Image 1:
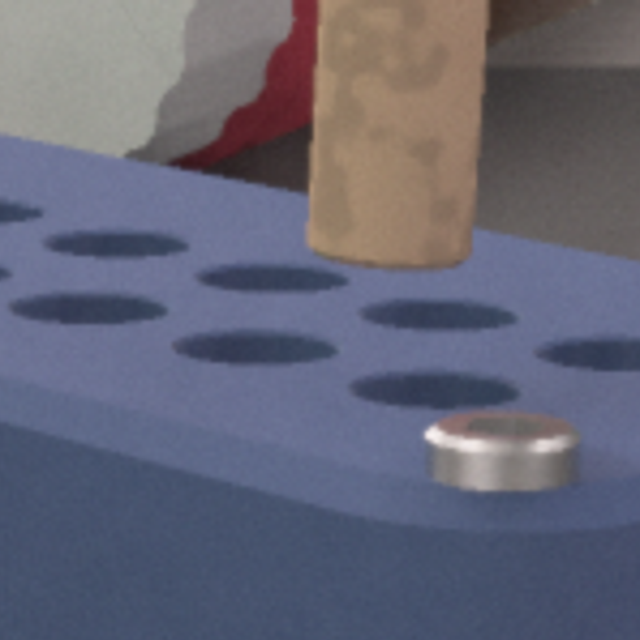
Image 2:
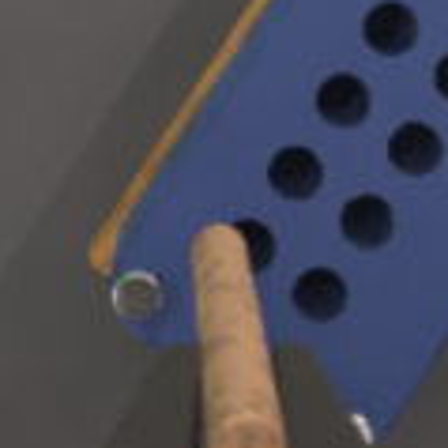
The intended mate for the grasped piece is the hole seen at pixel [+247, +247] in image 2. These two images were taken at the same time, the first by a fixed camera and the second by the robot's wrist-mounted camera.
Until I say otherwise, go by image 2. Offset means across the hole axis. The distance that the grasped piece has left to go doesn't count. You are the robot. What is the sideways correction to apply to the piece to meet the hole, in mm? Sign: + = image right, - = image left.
+4.1 mm
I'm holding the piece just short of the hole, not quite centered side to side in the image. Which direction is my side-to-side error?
Leftward.
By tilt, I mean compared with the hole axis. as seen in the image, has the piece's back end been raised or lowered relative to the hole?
it's been lowered.
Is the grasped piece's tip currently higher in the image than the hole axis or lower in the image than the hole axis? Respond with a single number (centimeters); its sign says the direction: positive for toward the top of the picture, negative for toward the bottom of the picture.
+0.14
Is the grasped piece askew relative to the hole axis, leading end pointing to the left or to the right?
Left
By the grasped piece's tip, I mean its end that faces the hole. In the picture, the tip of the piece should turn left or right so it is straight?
right
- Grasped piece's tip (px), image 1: x=388, y=257
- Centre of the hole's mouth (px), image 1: x=436, y=388
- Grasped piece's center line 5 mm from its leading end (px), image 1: x=395, y=144
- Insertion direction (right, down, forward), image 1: [-0.02, 0.94, 0.35]
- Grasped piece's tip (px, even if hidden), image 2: x=218, y=250
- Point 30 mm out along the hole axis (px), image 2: x=256, y=316
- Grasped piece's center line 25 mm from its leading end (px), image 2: x=228, y=318
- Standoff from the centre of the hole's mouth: 0.67 cm
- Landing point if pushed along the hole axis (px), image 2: x=218, y=237
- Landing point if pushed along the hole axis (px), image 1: x=387, y=406
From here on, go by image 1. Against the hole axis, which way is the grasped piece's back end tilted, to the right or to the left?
Right
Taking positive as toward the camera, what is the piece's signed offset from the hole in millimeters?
+3.7 mm
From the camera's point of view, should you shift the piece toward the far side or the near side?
The far side
